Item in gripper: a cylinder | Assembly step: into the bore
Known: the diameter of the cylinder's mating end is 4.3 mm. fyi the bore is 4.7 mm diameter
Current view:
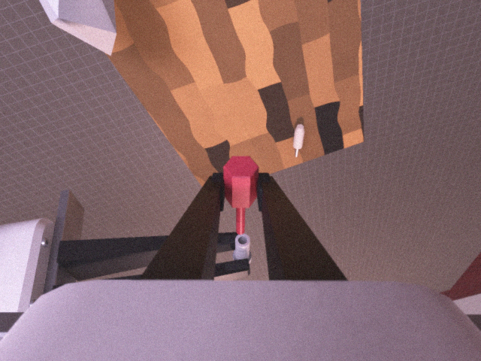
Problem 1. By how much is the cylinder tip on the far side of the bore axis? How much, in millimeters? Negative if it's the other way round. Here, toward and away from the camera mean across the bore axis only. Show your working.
Tip at (240, 231), bore at (242, 240)
Gap along the axis ≈ 8.6 mm
Pushed straight in, it lands at (240, 238)
Its miss has a component of 0.9 px away from the camera
Scale that way ≈ 1.71 px/mm
Offset = 0.9 / 1.71 = 0.5 mm
So: +0.5
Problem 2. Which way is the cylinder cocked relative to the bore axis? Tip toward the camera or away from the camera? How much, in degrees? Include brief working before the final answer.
Tip at (240, 231)
30 mm back along its center line: (240, 192)
If it were straight, that would be at (241, 198)
The difference has a component of 6.1 px away from the camera
At about 1.87 px/mm, that's 6.1 / 1.87 = 3.3 mm
Its back end leans asin(3.3 / 30) = 6° that way, so its tip points toward the camera
So: Toward, 6°
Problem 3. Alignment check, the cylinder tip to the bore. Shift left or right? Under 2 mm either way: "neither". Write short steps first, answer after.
Tip at (240, 231), bore at (242, 240)
Gap along the axis ≈ 8.6 mm
Pushed straight in, it lands at (240, 238)
Its miss has a component of 2.4 px left
Scale that way ≈ 1.9 px/mm
Offset = 2.4 / 1.9 = 1.3 mm
So: neither
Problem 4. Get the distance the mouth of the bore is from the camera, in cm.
19.3 cm
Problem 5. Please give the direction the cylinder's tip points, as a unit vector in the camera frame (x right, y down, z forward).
[0.00, 0.67, 0.74]
